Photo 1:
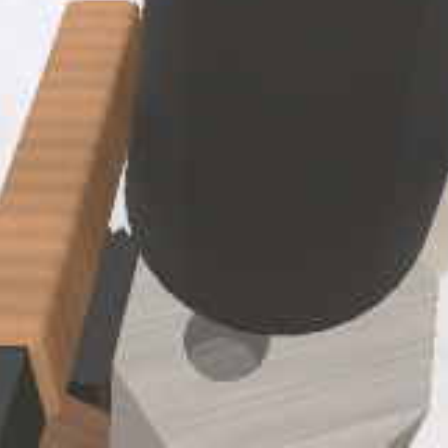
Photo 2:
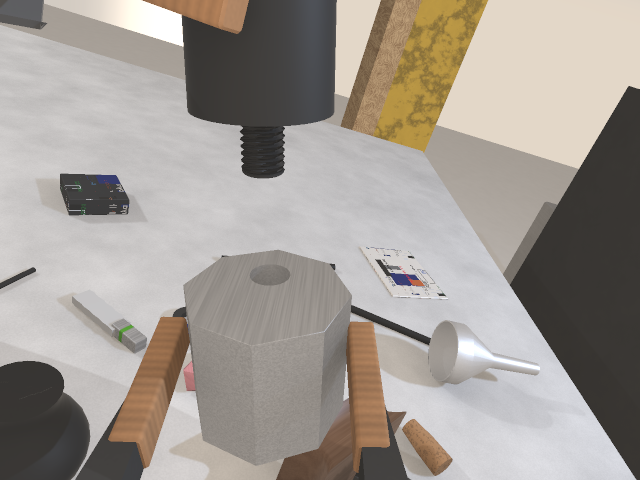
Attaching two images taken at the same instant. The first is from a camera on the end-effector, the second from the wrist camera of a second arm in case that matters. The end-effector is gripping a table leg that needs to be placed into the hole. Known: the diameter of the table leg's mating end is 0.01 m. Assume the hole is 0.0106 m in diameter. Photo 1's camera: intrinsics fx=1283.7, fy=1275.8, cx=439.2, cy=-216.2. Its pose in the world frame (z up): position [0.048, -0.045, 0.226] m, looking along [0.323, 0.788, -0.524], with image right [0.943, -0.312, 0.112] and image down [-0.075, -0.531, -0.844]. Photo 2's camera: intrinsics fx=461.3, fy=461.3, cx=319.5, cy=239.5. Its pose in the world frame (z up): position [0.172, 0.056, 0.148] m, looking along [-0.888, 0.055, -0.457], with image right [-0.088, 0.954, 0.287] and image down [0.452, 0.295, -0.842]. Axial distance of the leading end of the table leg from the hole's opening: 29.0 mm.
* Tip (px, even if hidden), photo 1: (269, 240)
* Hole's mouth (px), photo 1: (227, 337)
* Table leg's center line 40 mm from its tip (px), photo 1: (314, 41)
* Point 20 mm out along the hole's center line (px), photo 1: (240, 271)
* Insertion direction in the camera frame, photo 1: [-0.19, 0.68, 0.70]
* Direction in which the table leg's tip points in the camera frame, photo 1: [-0.19, 0.68, 0.70]
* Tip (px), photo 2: (263, 171)
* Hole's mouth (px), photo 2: (270, 274)
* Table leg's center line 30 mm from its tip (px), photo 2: (260, 28)
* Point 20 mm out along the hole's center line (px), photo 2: (269, 204)
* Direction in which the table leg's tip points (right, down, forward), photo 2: [-0.04, 0.89, 0.46]
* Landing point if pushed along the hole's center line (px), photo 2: (265, 278)
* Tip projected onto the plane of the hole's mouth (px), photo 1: (246, 340)
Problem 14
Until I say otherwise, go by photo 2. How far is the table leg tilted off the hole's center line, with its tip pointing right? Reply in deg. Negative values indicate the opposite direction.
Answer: 0
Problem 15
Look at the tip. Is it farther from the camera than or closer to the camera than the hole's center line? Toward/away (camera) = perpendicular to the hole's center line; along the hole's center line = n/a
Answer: Closer
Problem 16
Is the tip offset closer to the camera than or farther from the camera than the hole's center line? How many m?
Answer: Closer, 0.002 m
